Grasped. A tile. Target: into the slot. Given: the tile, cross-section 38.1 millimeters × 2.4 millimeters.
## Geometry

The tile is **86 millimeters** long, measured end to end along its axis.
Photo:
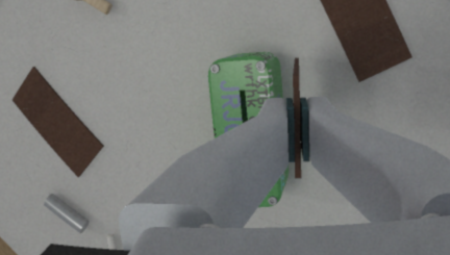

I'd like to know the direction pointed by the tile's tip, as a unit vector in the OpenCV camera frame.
[0.01, -0.11, 0.99]
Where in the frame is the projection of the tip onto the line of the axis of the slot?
[243, 125]
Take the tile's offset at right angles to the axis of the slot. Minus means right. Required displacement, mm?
30.7 mm
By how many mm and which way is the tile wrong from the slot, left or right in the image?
30.7 mm right
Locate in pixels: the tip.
[297, 92]
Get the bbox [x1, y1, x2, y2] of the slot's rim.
[239, 89, 251, 156]
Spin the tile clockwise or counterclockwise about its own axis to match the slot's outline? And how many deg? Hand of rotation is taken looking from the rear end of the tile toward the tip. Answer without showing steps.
Counterclockwise, 3 degrees
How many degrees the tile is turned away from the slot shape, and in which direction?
3° clockwise
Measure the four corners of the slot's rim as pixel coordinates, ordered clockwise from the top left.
[239, 90], [245, 89], [251, 156], [245, 156]
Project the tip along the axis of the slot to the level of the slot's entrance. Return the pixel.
[298, 90]
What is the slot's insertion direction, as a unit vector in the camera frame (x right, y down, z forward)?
[0.11, -0.11, 0.99]
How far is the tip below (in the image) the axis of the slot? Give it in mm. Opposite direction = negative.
-19.6
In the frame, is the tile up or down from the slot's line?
It's up from the line in the frame.
